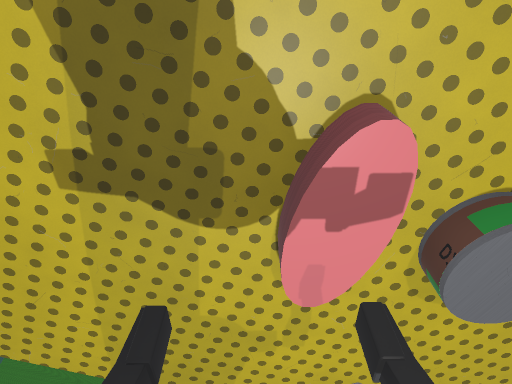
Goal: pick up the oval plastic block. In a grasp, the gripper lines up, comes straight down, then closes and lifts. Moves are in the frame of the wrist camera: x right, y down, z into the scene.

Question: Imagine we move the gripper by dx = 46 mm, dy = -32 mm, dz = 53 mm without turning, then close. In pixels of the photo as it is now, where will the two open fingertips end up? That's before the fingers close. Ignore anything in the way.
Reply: [273, 226] and [405, 223]

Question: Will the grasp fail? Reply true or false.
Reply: false

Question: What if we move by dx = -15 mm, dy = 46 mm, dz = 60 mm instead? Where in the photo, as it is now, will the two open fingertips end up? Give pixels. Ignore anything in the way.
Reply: [173, 353] and [300, 351]

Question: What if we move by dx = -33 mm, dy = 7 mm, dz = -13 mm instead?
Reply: [69, 351] and [278, 348]
